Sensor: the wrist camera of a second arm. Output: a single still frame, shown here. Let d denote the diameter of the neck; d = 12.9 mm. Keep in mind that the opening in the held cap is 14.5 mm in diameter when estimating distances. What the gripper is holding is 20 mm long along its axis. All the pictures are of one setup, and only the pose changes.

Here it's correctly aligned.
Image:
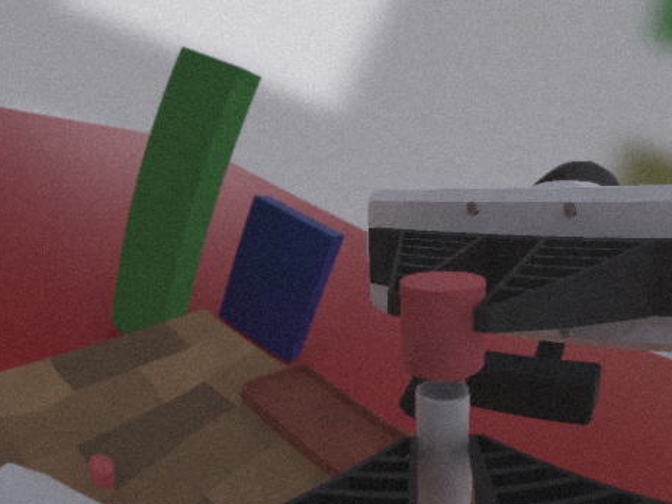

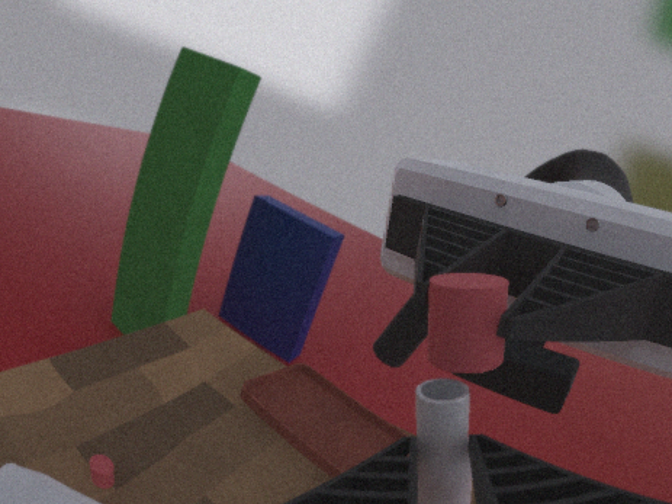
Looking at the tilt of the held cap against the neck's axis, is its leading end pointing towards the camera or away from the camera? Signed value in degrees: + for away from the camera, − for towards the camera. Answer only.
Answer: -1.6

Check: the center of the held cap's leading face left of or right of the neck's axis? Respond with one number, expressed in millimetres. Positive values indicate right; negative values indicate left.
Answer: +5.4

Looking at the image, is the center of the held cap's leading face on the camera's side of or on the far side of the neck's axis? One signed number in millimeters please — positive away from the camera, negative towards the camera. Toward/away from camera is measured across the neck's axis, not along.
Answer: +6.9

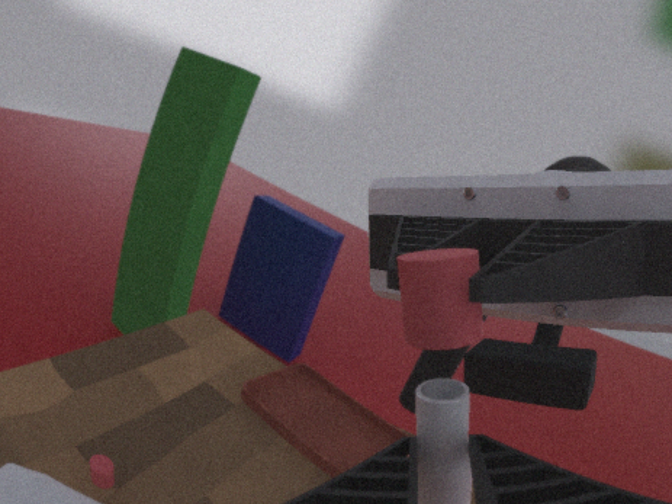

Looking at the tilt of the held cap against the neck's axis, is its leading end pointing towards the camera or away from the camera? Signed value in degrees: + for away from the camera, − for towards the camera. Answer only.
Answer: -2.1

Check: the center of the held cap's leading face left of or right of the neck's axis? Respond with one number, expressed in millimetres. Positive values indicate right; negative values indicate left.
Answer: +0.3

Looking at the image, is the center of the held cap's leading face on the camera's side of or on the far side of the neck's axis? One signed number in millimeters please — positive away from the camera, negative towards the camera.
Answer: +4.8

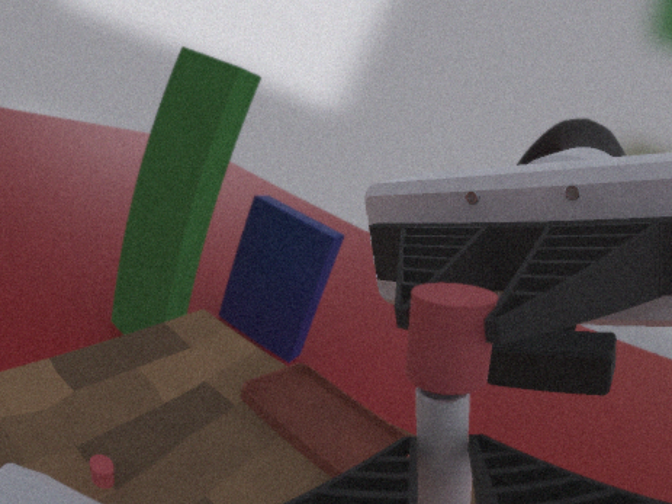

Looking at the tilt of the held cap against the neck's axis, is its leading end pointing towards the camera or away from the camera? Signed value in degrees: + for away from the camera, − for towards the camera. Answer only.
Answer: +0.1

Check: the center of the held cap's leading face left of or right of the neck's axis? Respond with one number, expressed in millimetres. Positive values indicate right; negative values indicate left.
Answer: +0.8

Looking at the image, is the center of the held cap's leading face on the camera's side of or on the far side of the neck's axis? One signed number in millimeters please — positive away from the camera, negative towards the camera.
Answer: -1.4
